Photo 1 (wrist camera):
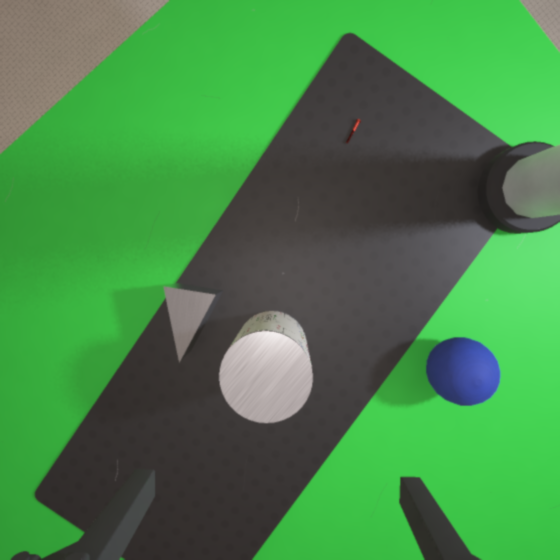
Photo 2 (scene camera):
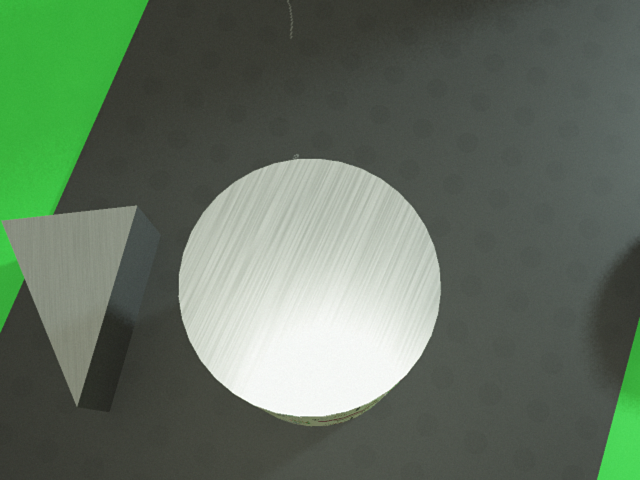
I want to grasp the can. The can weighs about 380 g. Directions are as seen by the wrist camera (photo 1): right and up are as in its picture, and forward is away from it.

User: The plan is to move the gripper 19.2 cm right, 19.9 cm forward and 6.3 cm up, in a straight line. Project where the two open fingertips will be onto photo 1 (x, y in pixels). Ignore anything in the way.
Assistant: (429, 301) and (536, 303)

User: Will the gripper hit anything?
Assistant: No

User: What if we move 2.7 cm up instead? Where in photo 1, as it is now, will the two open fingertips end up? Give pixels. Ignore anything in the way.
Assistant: (154, 418) and (399, 424)

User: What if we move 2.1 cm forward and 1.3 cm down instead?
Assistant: (169, 487) and (384, 493)

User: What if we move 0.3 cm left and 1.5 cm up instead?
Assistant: (147, 446) and (391, 452)

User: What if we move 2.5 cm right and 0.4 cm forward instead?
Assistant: (217, 478) and (457, 485)

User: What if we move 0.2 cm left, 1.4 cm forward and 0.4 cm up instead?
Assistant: (161, 457) and (386, 463)

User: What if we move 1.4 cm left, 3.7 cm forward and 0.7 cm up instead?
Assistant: (151, 429) and (348, 434)

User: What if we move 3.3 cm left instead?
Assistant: (73, 483) and (317, 490)
